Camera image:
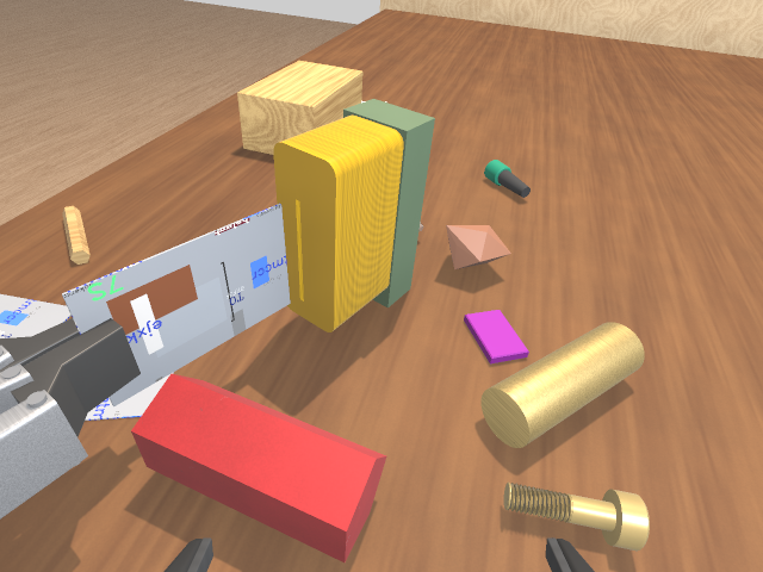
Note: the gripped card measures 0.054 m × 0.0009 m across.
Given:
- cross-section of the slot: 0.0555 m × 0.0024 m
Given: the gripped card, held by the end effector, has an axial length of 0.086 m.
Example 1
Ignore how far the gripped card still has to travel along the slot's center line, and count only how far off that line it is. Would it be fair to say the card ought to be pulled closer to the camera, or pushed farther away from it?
pulled
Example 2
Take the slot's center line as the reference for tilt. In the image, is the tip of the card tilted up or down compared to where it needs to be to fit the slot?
down
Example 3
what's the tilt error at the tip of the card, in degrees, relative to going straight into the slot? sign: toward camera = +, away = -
+3°
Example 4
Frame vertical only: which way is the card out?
Toward the top
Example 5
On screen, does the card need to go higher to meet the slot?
No
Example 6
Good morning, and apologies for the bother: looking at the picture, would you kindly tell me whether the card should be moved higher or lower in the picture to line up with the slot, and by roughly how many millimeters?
Lower, by 2.2 mm
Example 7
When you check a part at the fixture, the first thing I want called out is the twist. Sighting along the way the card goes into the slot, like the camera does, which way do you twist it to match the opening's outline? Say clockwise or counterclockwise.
clockwise
